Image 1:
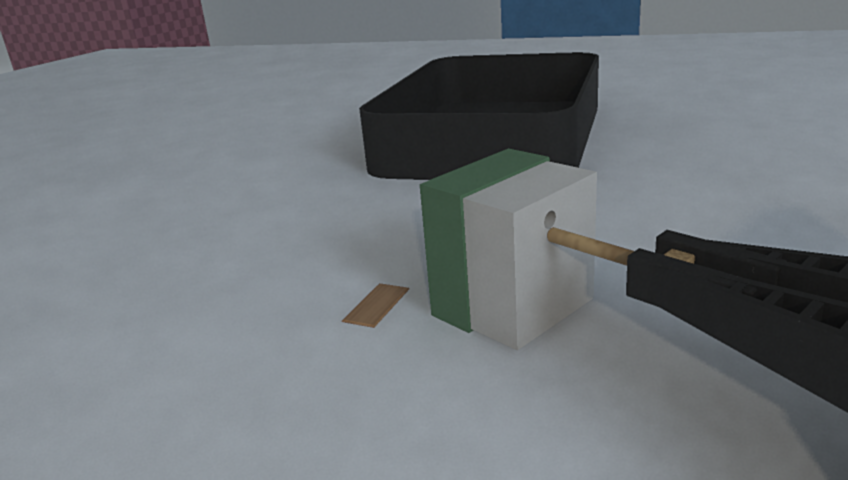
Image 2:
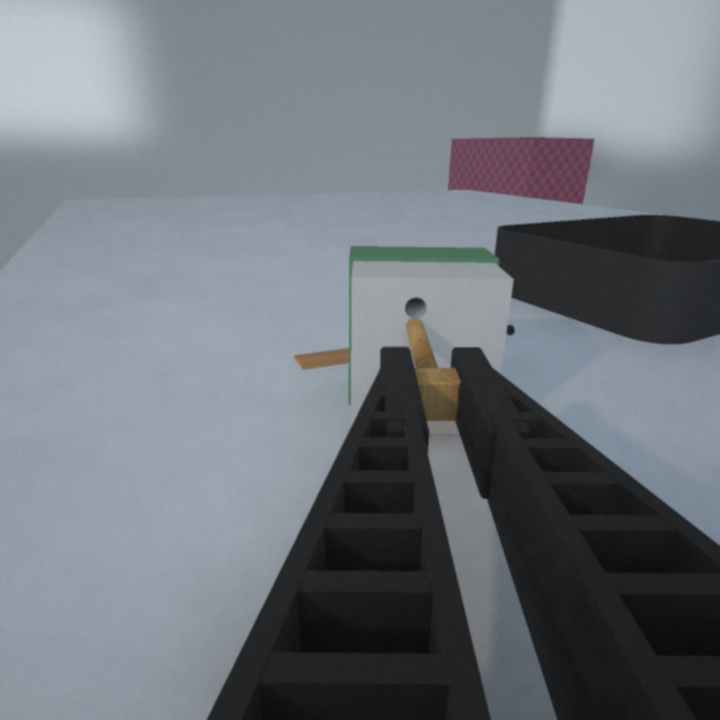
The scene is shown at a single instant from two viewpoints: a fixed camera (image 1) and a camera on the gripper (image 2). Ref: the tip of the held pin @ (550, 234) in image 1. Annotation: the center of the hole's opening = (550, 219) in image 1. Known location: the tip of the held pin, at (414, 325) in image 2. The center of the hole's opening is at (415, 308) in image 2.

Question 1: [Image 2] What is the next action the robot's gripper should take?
Shift the held pin 2.0 mm right and 5.2 mm to the near side. Then slide it straight in.
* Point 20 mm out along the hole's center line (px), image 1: (597, 233)
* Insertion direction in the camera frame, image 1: [-0.68, -0.25, 0.68]
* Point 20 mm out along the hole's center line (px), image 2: (422, 329)
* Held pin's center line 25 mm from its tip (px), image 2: (423, 355)
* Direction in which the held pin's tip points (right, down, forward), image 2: [0.01, -0.39, 0.92]
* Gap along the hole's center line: 0.1 mm
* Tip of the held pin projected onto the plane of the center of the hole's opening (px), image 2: (414, 324)
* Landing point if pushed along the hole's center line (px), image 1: (549, 233)
